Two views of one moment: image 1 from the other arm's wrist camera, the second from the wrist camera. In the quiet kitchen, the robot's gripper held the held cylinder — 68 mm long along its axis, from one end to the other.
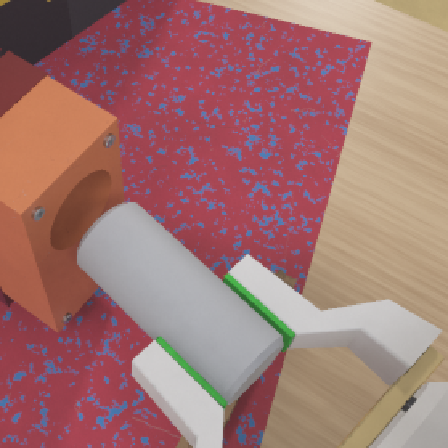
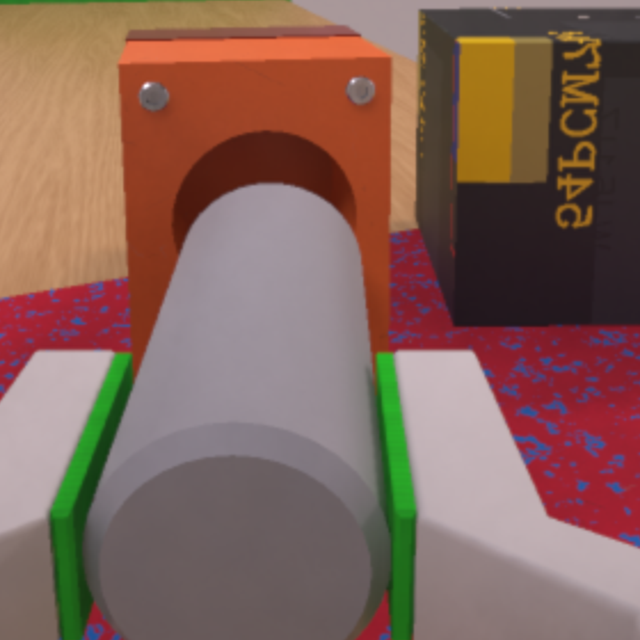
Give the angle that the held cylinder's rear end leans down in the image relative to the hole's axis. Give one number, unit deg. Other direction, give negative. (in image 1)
9
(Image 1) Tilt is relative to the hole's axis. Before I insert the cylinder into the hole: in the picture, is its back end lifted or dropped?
Dropped
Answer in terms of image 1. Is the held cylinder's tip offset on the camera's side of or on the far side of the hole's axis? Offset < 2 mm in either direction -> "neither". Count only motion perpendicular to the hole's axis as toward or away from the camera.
Far side
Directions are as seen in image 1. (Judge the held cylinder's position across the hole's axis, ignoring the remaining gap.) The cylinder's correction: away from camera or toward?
Toward the camera.
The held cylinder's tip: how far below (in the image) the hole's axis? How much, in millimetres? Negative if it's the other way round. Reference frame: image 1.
1.5
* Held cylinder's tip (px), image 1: (104, 231)
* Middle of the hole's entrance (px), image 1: (81, 210)
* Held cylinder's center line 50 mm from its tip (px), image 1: (212, 333)
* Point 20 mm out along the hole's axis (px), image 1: (128, 241)
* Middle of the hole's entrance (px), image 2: (265, 221)
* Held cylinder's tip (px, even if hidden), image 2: (272, 263)
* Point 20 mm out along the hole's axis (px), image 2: (278, 261)
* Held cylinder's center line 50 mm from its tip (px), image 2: (249, 451)
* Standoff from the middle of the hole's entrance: 9.7 mm
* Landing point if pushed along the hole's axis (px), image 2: (266, 244)
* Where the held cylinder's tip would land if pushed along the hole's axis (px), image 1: (82, 216)
